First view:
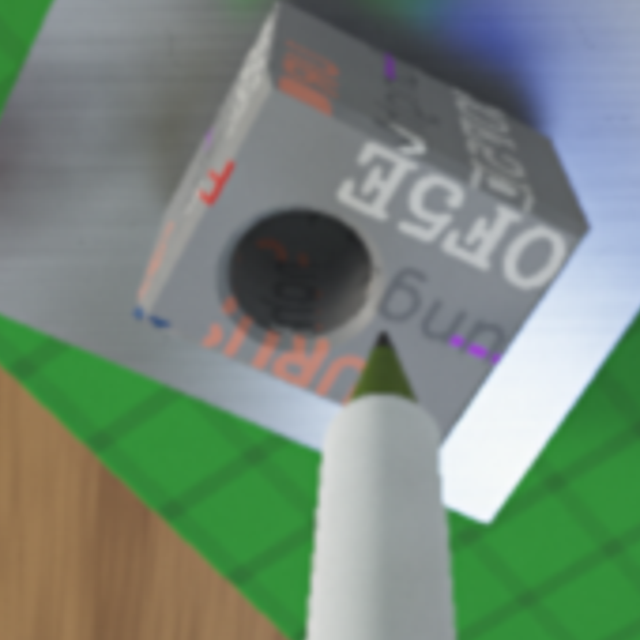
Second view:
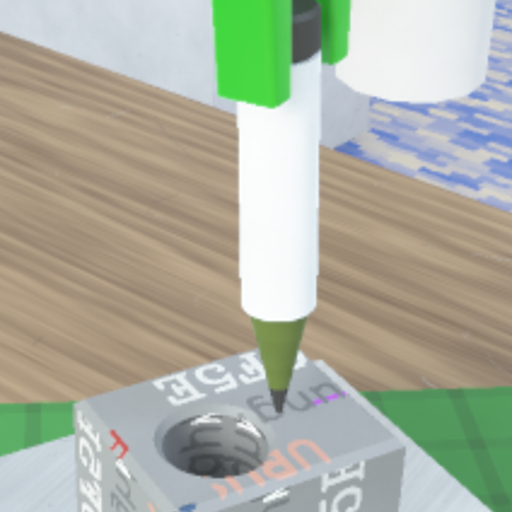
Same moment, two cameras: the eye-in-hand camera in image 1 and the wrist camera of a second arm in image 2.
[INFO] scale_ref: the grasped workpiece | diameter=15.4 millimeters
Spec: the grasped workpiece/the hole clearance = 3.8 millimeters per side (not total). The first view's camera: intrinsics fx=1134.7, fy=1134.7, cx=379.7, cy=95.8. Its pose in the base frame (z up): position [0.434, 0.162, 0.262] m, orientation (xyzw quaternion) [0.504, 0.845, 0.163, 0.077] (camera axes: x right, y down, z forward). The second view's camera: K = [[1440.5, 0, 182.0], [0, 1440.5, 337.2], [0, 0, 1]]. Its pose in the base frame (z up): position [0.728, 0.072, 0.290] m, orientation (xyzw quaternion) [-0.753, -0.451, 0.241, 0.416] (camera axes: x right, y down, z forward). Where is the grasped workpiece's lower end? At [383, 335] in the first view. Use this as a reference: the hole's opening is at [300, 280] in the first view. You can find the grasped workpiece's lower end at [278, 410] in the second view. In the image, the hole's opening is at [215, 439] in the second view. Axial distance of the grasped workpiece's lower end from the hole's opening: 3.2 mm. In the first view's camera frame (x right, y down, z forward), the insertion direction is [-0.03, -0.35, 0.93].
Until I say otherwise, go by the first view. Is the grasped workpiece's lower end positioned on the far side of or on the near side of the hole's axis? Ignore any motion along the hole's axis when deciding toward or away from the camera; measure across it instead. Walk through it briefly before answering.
The first view: leading end at [383, 335], hole at [300, 280]
The second view: leading end at [278, 410], hole at [215, 439]
Let g be the gap along the axis, d the offset away from the first view's camera, and s the offset to the right in the first view
s ≈ 12.8 mm
In the first view it looks 7.7 mm out along the axis: 0.5 g + 0.86 d - 0.06 s = 7.7
In the second view it looks 6.7 mm out along the axis: 0.8 g - 0.31 d + 0.51 s = 6.7
Solving: g = 3.3 mm, d = 7.9 mm
Answer: Far side

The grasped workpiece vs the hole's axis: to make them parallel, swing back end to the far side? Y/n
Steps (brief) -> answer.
If it were straight, the grasped workpiece would be seen about 33° from end-on
It's seen about 31° from end-on
Its back end leans 33 - 31 = 2° to the near side, so its leading end points to the far side
Answer: Yes

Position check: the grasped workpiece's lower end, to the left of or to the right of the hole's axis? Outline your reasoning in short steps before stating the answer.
Leading end at [383, 335], hole at [300, 280]
Gap along the axis ≈ 3.2 mm
Pushed straight in, it lands at [382, 323]
Its miss has a component of 81.9 px right
Scale that way ≈ 6.38 px/mm
Offset = 81.9 / 6.38 = 12.8 mm
Answer: Right

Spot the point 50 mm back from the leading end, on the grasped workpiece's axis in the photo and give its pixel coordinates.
[382, 563]

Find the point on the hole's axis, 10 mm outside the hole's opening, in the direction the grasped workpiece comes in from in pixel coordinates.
[298, 314]

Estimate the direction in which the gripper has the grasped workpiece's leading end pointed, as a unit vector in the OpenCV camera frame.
[0.01, -0.32, 0.95]

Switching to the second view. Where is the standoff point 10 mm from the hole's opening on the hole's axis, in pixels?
[216, 401]

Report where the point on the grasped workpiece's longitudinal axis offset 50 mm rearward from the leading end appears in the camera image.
[278, 206]

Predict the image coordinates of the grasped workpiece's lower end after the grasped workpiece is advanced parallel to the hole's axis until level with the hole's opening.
[278, 422]
